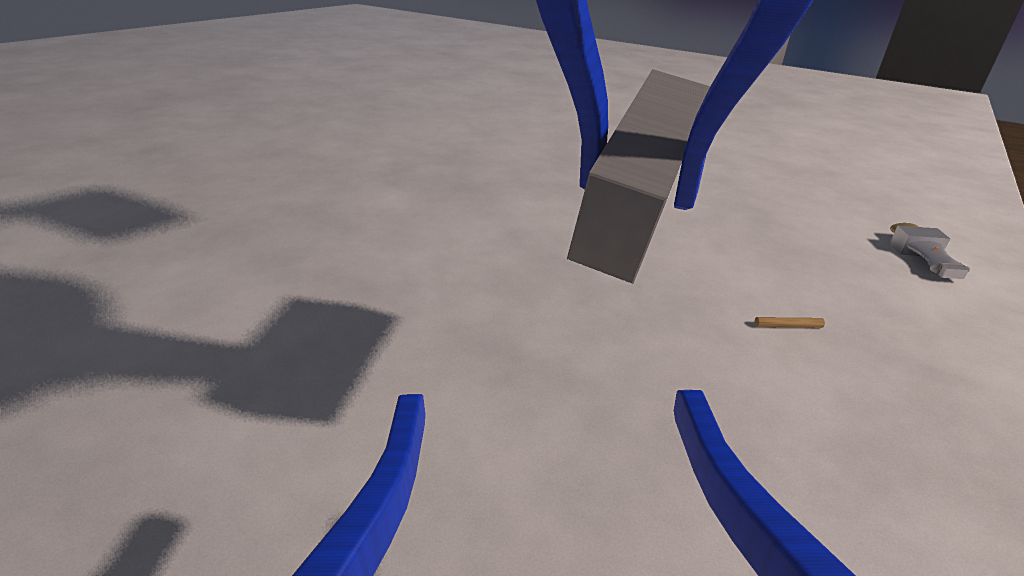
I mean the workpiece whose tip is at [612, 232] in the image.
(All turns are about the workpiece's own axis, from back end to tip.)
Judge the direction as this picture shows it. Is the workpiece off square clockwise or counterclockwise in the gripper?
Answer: clockwise
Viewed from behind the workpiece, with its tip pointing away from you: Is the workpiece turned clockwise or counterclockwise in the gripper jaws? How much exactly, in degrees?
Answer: counterclockwise, 9 deg
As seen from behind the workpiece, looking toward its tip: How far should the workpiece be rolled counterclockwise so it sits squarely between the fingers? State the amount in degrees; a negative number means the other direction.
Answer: -9
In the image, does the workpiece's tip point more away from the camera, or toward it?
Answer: toward
